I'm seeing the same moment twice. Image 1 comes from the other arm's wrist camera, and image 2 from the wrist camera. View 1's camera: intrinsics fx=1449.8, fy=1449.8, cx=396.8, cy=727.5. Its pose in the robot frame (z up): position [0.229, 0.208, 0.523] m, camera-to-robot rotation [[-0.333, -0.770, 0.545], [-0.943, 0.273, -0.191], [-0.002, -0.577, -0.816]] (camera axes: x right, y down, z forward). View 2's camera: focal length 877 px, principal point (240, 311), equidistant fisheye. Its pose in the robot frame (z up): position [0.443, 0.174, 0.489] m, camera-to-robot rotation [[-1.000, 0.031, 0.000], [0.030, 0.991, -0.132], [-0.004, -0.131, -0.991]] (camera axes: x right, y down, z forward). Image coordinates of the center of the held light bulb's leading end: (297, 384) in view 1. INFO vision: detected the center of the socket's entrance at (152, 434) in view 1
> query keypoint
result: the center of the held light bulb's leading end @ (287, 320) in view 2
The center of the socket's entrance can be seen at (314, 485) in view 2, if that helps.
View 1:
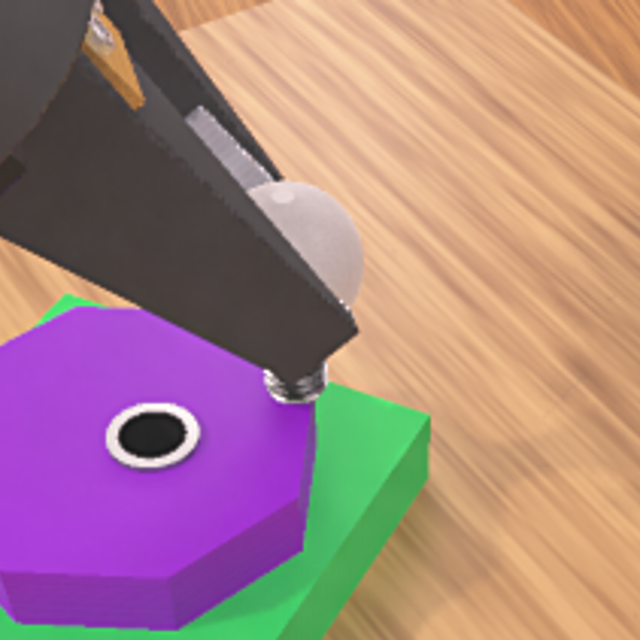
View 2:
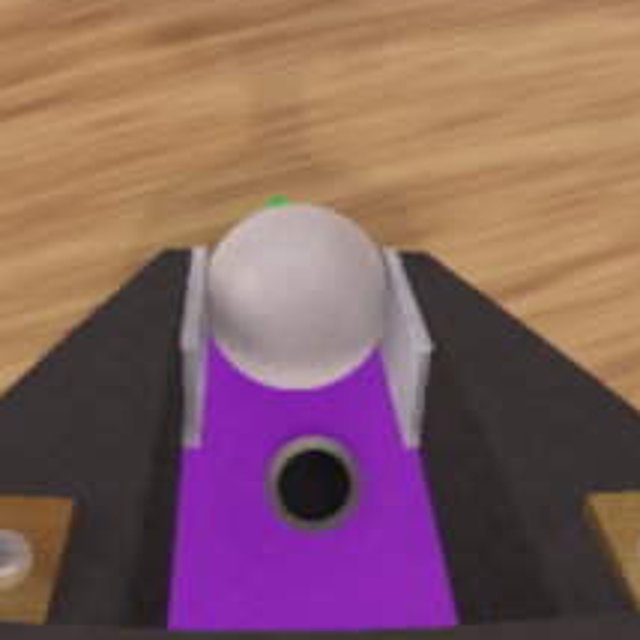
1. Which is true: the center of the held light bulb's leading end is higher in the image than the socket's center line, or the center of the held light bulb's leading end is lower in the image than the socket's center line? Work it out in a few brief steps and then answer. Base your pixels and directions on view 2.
Leading end at (287, 320), socket at (314, 485)
Gap along the axis ≈ 0.2 mm
Pushed straight in, it lands at (287, 320)
Its miss has a component of 165.6 px toward the top of the picture
Scale that way ≈ 5.72 px/mm
Offset = 165.6 / 5.72 = 29.0 mm
So: higher
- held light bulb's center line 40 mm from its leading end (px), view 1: (283, 200)
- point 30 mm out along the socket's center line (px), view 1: (127, 301)
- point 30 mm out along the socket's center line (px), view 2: (331, 498)
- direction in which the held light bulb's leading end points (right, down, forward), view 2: [0.00, 0.13, 0.99]
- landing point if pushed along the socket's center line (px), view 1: (297, 385)
